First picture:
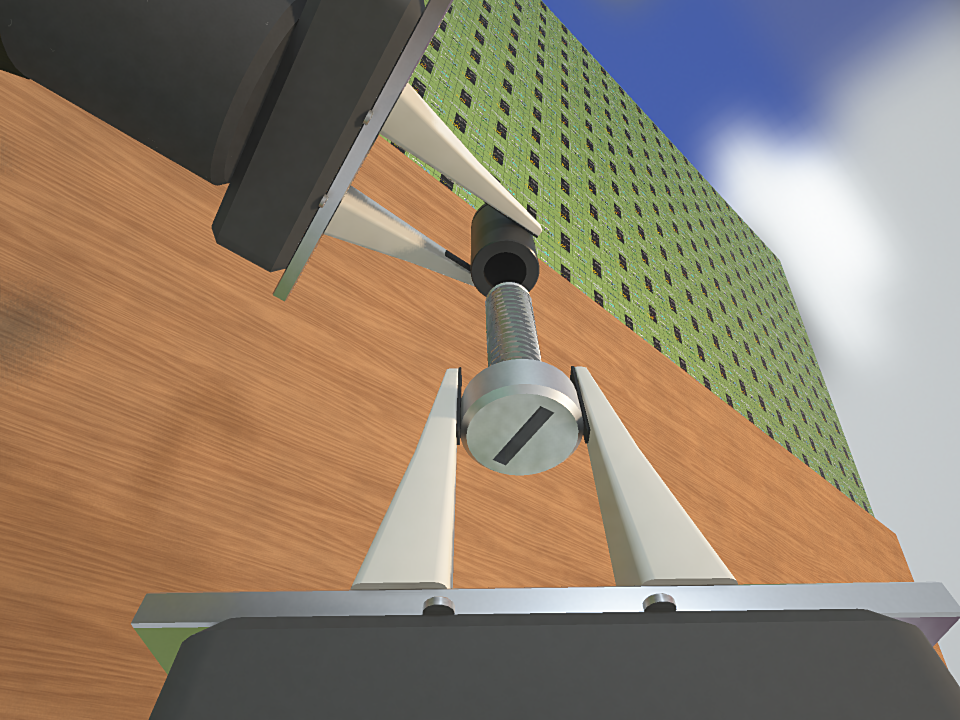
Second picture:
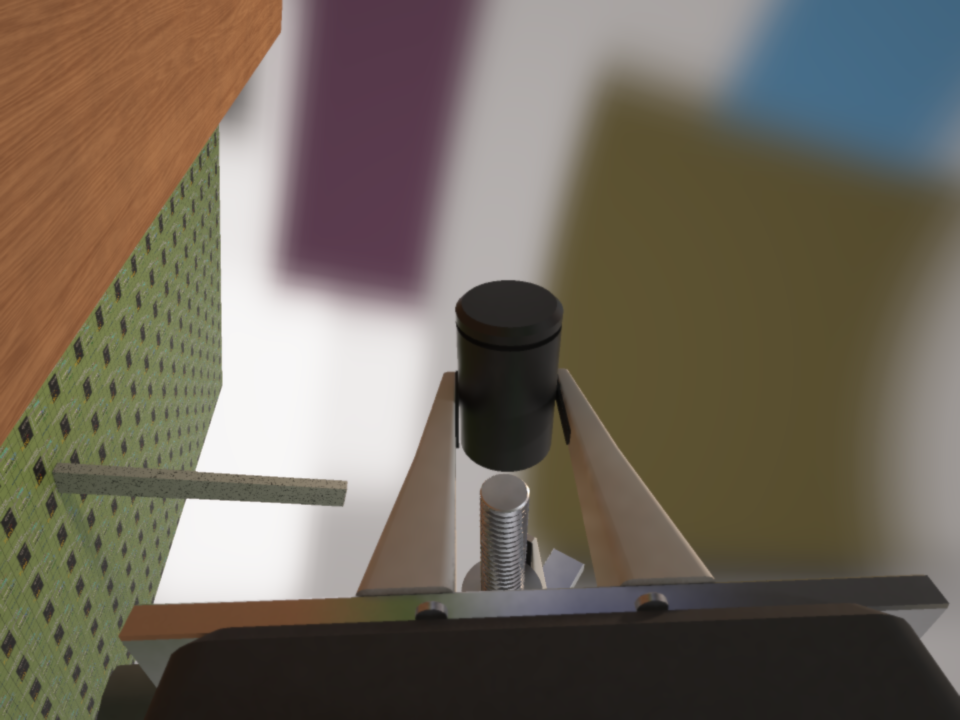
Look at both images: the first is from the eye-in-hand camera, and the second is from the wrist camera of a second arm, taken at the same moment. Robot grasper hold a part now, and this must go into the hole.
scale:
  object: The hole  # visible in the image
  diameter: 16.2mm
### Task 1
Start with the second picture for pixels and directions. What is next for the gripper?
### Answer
It's lined up and straight, so push it straight in.
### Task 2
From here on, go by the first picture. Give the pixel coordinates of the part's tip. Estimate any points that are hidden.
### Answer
x=508, y=301
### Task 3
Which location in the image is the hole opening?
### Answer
x=505, y=272
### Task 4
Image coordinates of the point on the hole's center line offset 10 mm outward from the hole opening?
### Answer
x=506, y=284
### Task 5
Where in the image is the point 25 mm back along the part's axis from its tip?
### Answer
x=512, y=341
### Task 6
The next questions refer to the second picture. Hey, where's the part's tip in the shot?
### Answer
x=504, y=491
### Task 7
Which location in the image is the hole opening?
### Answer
x=505, y=439
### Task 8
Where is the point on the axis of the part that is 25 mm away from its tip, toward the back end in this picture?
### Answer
x=503, y=540
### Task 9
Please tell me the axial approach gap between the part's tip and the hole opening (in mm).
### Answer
22.3
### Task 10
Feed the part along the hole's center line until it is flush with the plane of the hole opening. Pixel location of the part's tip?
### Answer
x=505, y=439
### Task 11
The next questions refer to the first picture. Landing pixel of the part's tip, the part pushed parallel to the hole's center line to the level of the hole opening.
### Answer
x=505, y=272
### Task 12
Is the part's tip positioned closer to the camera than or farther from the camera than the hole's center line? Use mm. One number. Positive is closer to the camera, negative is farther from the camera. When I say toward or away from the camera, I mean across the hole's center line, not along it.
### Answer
0.0
